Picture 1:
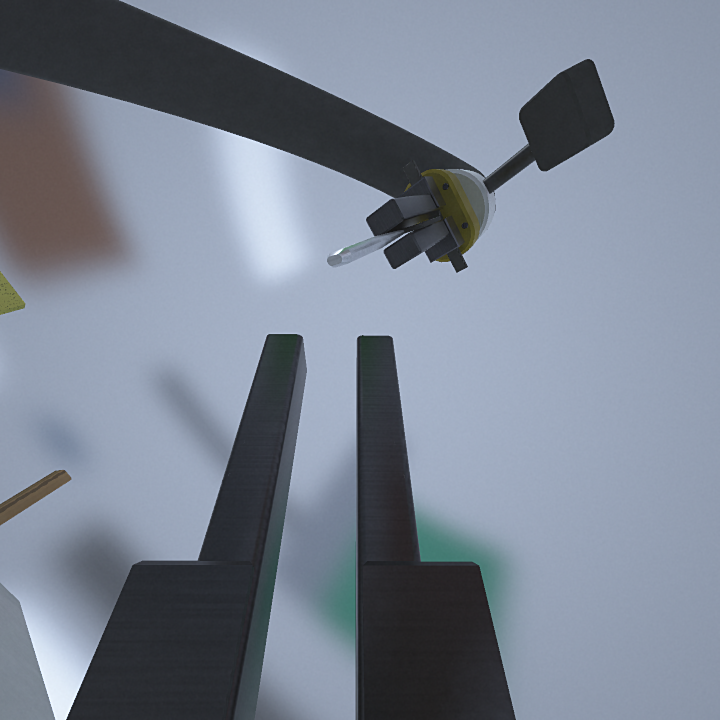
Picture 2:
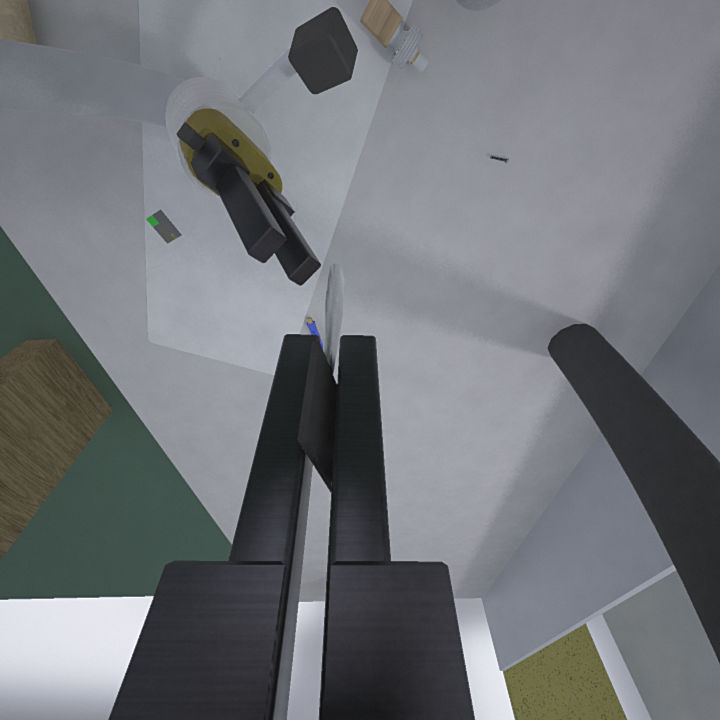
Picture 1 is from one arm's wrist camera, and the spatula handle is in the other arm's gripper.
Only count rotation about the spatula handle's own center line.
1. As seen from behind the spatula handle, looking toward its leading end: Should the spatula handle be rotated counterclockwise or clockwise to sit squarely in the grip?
clockwise

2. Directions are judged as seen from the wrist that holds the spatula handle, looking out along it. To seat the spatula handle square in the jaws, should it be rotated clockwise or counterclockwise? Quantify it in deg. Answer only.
14 deg clockwise

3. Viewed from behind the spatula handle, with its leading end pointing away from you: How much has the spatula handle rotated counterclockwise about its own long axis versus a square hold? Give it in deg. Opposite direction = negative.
+14

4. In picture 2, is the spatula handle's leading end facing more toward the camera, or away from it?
away
